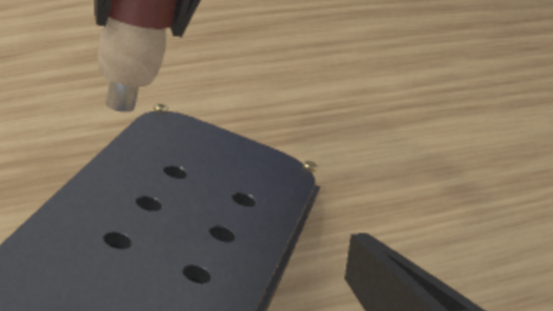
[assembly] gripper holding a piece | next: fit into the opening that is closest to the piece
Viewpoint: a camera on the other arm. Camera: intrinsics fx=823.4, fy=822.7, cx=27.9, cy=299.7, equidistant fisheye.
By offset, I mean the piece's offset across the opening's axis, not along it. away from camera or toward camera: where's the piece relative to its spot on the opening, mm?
away from camera, 4.0 mm
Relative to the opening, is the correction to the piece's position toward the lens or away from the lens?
Toward the lens
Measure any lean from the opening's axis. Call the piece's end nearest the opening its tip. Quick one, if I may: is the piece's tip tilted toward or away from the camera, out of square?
Toward
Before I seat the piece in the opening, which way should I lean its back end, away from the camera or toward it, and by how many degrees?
Toward the camera, by 4 degrees.
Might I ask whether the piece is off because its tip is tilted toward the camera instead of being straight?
Yes
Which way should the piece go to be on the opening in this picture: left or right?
right
